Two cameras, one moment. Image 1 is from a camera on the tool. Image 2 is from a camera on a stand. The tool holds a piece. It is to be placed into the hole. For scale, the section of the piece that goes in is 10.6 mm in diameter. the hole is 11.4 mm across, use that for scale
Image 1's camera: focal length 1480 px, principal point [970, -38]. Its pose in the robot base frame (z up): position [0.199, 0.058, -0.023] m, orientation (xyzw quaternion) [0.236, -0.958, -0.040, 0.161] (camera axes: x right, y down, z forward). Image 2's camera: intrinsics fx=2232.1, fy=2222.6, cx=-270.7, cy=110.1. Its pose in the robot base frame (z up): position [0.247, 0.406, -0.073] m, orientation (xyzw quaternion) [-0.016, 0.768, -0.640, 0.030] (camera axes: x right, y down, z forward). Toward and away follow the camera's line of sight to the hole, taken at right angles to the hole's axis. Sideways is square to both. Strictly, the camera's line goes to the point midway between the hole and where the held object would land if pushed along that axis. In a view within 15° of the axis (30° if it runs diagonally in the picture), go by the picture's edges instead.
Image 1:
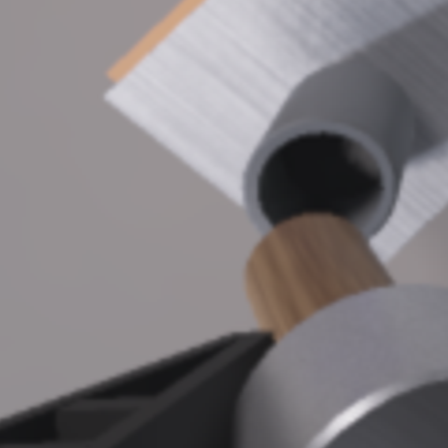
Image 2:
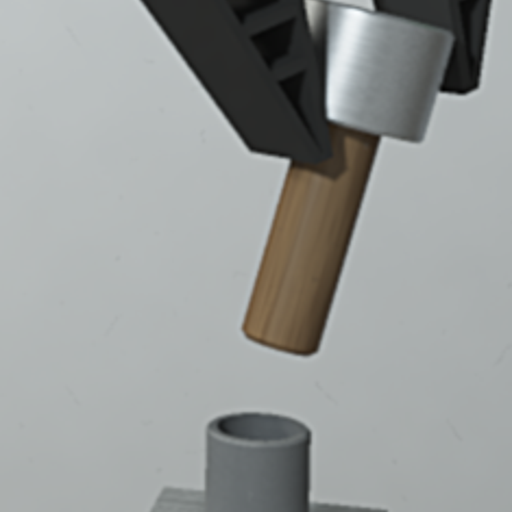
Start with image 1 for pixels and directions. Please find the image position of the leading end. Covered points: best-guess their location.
[308, 267]
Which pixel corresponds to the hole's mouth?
[320, 188]
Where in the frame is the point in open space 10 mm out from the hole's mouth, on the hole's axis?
[307, 221]
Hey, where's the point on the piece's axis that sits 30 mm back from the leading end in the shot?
[383, 412]
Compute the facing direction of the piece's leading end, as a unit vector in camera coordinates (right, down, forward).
[-0.55, -0.18, 0.82]
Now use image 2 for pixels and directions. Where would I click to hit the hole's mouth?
[258, 427]
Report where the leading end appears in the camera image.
[277, 346]
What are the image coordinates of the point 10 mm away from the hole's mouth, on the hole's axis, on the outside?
[259, 357]
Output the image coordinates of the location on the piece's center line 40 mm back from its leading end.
[360, 62]
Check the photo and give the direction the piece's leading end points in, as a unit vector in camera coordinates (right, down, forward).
[-0.25, 0.96, 0.10]
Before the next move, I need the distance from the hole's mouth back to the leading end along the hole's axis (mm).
12.6 mm
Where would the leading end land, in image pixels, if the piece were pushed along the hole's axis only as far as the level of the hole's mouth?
[276, 434]
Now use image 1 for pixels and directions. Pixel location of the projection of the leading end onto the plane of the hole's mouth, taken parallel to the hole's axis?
[325, 223]
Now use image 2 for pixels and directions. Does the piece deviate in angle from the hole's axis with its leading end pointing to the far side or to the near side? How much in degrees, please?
Near side, 8 deg
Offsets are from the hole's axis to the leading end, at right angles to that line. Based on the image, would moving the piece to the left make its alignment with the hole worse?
No
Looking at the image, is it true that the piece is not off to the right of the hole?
No
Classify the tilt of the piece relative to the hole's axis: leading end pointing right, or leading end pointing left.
Left
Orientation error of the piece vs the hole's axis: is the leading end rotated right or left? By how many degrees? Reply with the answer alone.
Left, 15 deg
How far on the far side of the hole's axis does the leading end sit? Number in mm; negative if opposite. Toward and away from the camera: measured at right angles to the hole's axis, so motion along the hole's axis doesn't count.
-2.6
